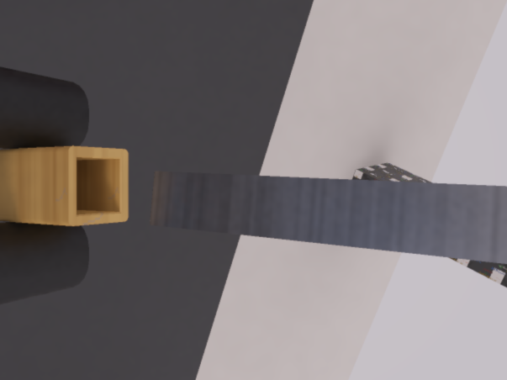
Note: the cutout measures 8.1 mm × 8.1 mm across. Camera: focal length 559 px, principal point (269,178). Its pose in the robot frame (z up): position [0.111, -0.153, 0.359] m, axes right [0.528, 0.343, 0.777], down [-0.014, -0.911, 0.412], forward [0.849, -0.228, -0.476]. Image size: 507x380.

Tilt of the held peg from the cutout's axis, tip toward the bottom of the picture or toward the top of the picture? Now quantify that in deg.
2° up
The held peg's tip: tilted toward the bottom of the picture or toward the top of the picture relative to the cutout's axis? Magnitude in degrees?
2° up
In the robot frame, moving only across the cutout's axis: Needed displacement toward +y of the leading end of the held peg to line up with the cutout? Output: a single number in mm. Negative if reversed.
+2.0
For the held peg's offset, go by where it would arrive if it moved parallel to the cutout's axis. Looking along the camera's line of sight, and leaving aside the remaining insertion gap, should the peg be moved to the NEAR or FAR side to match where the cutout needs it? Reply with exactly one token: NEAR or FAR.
NEAR
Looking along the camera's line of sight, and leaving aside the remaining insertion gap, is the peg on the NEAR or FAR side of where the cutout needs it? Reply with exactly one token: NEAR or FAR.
FAR
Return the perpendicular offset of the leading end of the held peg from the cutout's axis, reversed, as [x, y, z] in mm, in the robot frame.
[-6.2, 2.0, -0.9]
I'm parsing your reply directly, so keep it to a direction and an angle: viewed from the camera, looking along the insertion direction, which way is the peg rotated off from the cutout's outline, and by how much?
clockwise 6°
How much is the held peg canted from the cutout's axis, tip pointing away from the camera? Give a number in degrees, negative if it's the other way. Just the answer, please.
-1
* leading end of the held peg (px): (168,199)
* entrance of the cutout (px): (100,185)
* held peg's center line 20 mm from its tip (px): (285,208)
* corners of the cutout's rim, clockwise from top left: (77,157), (120,158), (120,211), (77,214)
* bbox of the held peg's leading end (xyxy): [148, 170, 187, 226]
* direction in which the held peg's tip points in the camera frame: [-0.86, -0.04, 0.51]
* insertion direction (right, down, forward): [-0.85, 0.00, 0.53]
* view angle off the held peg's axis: 49°
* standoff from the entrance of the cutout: 7.7 mm
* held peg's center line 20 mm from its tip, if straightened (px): (284,202)
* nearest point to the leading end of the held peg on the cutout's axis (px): (138,186)
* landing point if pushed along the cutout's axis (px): (131,198)
